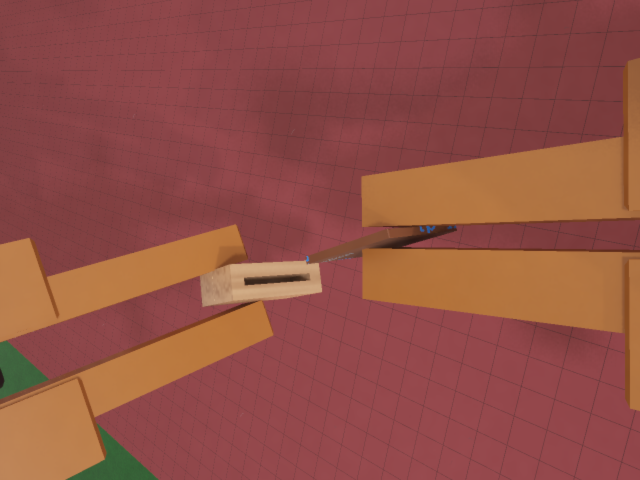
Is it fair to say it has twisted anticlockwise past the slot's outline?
Yes
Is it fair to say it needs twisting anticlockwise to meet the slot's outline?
No
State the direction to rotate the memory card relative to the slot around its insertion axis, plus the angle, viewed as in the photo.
clockwise, 4°
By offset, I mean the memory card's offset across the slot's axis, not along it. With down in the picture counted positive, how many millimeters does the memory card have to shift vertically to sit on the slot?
2.1 mm
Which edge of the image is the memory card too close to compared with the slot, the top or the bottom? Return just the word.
top
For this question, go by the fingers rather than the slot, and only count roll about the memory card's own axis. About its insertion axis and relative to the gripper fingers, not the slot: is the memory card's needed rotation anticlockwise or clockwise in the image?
clockwise
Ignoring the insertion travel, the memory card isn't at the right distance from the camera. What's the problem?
It's too far from the camera.
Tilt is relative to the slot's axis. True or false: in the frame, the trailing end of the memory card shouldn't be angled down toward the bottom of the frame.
False
